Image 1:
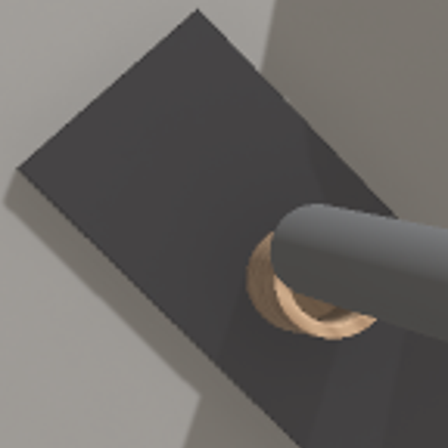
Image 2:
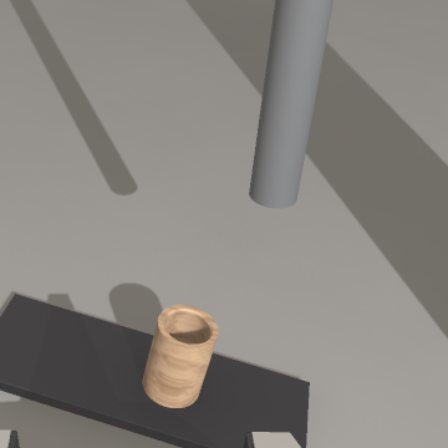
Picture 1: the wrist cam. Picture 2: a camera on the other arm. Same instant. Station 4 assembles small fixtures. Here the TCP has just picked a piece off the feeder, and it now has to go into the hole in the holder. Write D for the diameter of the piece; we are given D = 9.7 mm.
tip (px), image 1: x=315, y=250
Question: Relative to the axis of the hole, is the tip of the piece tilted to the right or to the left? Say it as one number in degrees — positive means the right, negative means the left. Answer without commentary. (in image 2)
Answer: 8
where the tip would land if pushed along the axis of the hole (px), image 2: x=229, y=325
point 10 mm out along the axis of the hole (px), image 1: x=352, y=280
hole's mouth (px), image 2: x=188, y=325
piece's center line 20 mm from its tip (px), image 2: x=287, y=105
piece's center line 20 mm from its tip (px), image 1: x=382, y=267
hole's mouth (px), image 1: x=334, y=279
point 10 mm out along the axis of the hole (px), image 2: x=197, y=293
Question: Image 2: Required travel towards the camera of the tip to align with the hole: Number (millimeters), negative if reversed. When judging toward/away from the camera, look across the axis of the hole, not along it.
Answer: 4.8
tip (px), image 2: x=273, y=195
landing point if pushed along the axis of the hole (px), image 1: x=254, y=250
